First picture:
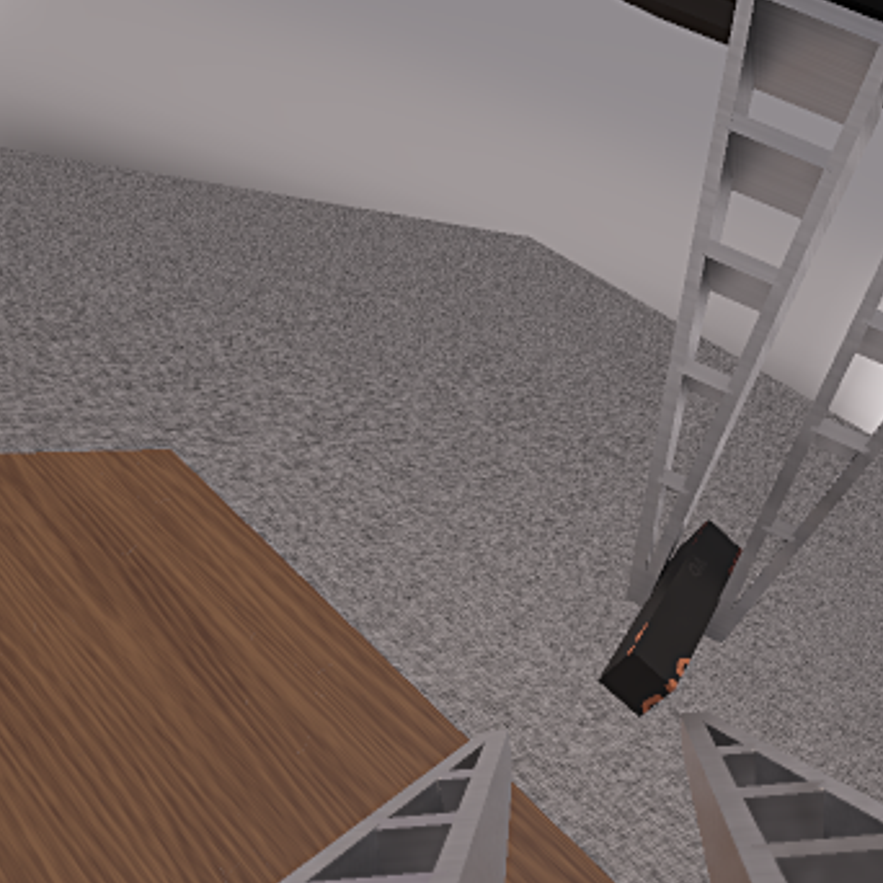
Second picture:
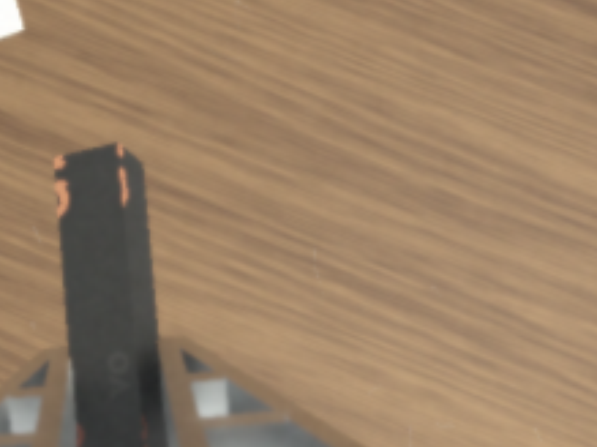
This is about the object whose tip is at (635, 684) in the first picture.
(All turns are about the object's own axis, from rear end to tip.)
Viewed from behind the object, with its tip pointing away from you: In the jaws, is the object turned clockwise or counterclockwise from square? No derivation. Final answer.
counterclockwise
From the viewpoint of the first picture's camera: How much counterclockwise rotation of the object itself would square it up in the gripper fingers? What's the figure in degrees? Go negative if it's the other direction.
21
